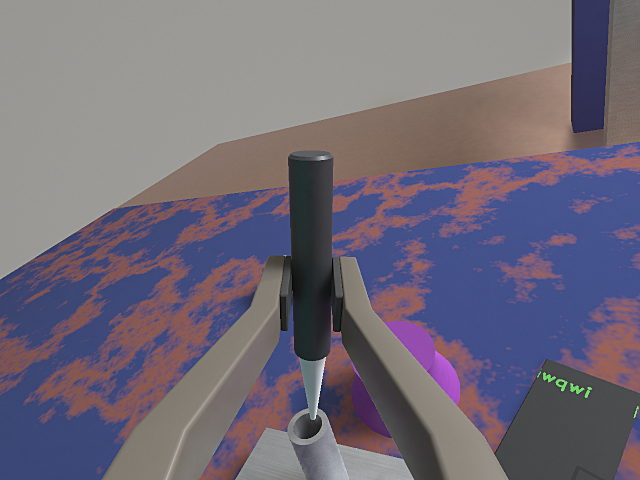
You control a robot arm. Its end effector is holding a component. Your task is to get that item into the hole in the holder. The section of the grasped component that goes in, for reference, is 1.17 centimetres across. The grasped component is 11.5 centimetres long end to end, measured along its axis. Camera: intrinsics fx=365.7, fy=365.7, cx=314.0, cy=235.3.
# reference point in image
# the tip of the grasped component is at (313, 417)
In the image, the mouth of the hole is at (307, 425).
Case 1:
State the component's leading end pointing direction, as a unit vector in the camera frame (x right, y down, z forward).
[0.01, 0.93, 0.37]
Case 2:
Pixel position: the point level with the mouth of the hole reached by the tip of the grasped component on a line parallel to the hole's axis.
(315, 424)
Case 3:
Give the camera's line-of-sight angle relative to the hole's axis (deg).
43°
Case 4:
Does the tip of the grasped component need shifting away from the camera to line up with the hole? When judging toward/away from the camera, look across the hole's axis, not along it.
Yes
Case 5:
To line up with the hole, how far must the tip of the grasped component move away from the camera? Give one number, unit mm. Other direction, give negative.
1.2
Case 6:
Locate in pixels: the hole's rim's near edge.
(312, 437)
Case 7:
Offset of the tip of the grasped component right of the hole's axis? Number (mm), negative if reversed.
3.4
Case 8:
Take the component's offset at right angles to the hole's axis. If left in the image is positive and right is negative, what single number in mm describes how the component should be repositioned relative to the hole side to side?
+3.4 mm
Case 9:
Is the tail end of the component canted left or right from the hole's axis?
Right
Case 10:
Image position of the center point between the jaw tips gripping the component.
(311, 272)
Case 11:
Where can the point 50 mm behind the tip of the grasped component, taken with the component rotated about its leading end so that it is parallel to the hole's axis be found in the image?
(278, 326)
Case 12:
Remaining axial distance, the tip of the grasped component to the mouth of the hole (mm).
3.9 mm
